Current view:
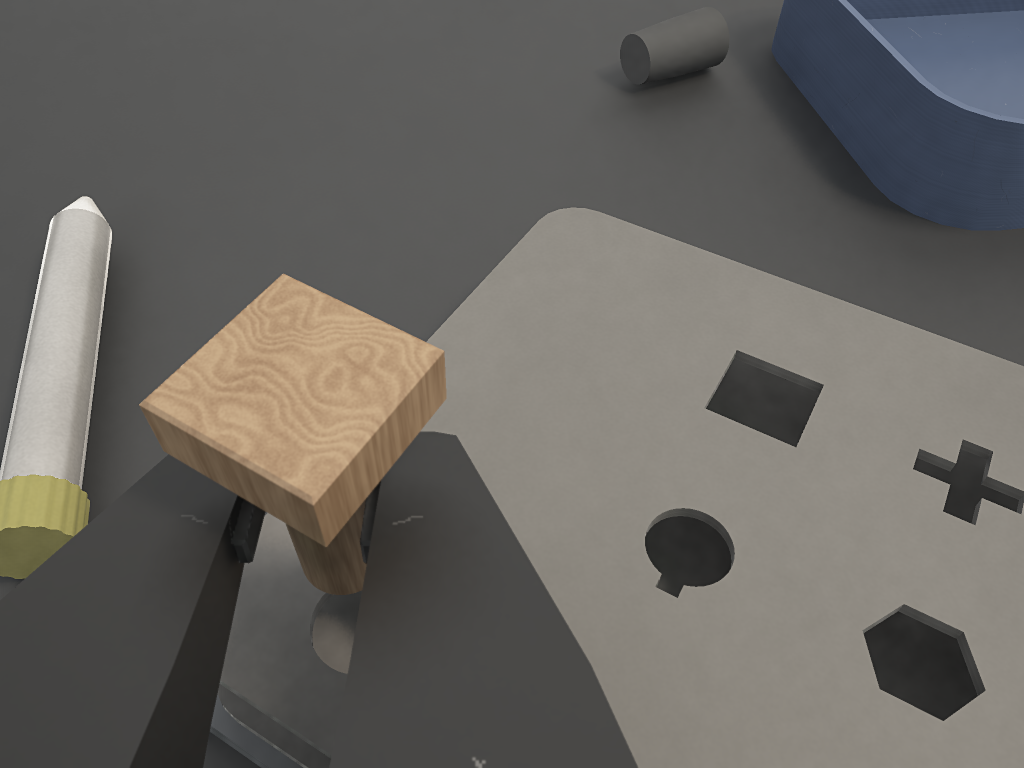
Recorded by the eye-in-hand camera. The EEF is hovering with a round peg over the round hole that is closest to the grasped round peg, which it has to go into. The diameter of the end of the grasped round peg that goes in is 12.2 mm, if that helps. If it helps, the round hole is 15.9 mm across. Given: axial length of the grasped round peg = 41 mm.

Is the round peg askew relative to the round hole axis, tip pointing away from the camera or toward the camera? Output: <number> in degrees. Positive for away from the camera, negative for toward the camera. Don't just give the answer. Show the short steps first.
If it were straight, the round peg would be seen about 31° from end-on
It's seen about 28° from end-on
Its upper end leans 31 - 28 = 3° toward the camera, so its tip points away from the camera
Answer: 3
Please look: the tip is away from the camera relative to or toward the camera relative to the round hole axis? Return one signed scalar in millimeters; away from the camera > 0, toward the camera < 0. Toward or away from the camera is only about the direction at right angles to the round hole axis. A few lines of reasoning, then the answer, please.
Tip at (345, 554), round hole at (364, 622)
Gap along the axis ≈ 11.9 mm
Pushed straight in, it lands at (355, 594)
Its miss has a component of 29.7 px away from the camera
Scale that way ≈ 6.05 px/mm
Offset = 29.7 / 6.05 = 4.9 mm
Answer: 4.9
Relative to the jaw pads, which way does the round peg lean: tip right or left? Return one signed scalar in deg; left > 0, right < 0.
1
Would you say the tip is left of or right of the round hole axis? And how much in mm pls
left, 0.4 mm
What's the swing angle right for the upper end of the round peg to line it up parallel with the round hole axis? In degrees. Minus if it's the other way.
1
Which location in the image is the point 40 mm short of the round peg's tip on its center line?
(296, 377)
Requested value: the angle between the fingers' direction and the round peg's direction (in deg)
82°
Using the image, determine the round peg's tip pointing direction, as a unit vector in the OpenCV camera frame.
[-0.03, 0.62, 0.79]
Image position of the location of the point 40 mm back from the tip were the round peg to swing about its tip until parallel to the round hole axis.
(298, 359)
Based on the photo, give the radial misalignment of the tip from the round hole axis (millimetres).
4.9 mm
